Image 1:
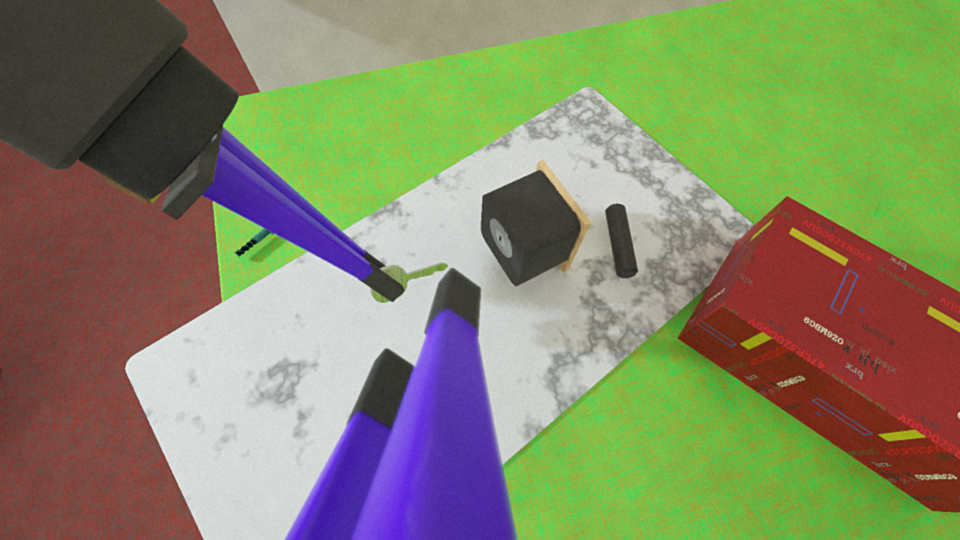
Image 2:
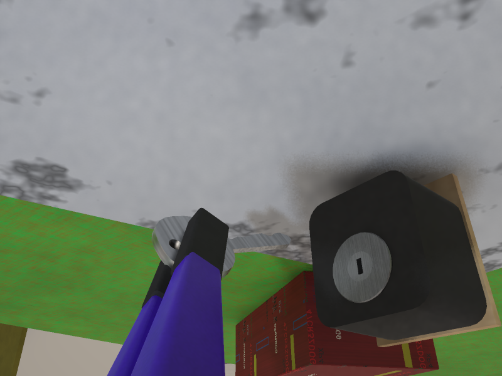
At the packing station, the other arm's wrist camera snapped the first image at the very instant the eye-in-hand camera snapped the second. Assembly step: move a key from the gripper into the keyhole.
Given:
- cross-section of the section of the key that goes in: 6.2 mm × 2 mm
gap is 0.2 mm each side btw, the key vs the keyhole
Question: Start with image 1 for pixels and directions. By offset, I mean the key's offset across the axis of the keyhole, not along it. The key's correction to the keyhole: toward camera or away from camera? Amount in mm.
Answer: Toward camera, 1 mm.
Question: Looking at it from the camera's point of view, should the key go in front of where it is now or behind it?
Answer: front
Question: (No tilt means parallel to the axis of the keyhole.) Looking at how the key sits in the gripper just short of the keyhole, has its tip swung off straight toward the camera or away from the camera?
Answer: Its tip has swung 17° away from the camera.
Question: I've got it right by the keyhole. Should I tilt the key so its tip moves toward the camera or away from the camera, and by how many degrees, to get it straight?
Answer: Tip toward the camera, 17°
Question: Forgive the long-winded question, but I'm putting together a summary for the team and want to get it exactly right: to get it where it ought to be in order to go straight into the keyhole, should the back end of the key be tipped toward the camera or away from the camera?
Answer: Away
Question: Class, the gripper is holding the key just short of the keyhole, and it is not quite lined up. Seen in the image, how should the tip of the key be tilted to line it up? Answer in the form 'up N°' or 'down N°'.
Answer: up 7°
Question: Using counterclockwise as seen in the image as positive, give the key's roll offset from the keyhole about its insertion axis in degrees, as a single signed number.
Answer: 28
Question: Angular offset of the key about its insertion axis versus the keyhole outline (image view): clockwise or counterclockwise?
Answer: counterclockwise
